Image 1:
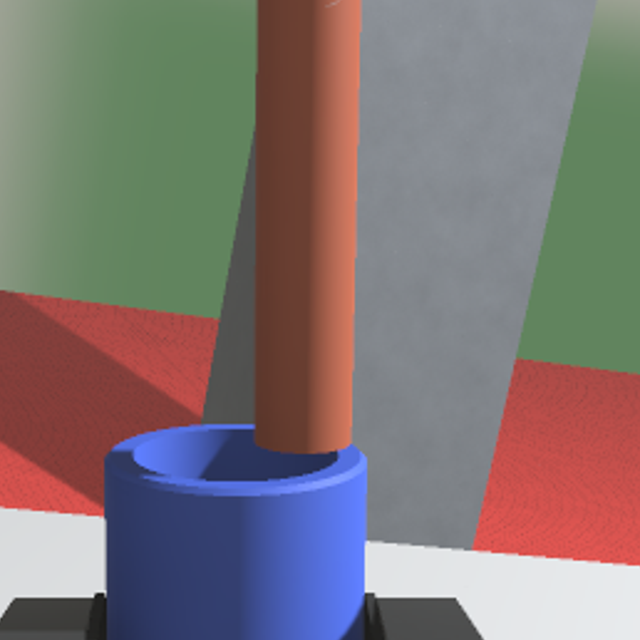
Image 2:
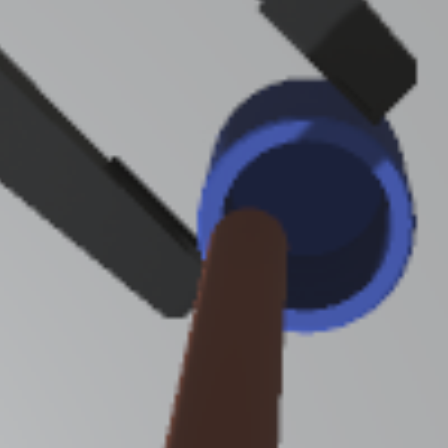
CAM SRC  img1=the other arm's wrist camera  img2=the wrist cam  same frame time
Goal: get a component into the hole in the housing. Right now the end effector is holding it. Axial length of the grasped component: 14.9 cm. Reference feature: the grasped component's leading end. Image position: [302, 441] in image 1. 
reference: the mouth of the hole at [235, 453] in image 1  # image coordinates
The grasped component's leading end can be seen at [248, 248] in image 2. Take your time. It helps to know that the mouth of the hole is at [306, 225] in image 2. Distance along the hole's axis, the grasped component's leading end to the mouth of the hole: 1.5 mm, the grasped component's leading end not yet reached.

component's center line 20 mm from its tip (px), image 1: [306, 140]
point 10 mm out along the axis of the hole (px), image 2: [306, 244]
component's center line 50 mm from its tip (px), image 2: [233, 361]
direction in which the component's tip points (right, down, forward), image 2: [0.05, -0.24, 0.97]
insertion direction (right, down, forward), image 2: [0.05, -0.24, 0.97]
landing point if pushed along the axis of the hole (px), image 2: [248, 245]
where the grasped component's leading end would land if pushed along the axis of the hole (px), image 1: [302, 462]

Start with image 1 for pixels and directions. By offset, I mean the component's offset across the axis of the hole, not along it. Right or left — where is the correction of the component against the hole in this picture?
Left

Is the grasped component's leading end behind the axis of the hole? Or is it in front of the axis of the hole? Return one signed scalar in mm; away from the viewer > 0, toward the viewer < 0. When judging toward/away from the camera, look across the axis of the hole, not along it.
-2.2

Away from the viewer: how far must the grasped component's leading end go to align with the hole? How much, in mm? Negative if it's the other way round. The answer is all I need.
2.2

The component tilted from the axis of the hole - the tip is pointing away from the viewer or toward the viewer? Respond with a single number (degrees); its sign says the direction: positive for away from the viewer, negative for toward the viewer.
0

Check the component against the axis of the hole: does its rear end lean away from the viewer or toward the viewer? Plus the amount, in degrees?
0°
